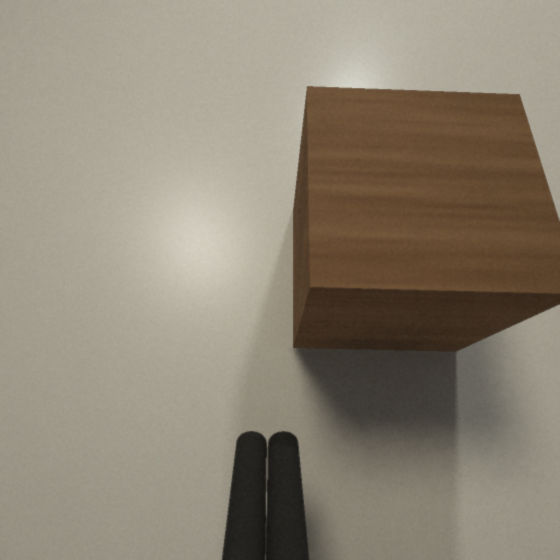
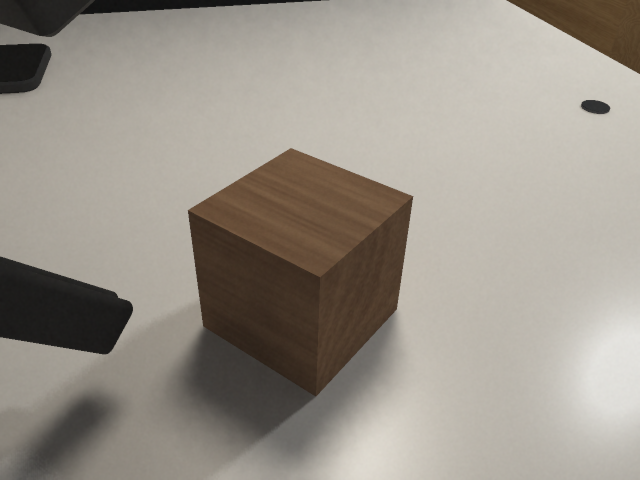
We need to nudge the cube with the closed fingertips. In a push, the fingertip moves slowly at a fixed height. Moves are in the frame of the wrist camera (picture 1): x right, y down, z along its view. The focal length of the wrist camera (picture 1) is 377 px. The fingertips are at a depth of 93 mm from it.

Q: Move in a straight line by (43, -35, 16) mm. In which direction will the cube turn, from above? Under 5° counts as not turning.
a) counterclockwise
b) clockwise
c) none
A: a
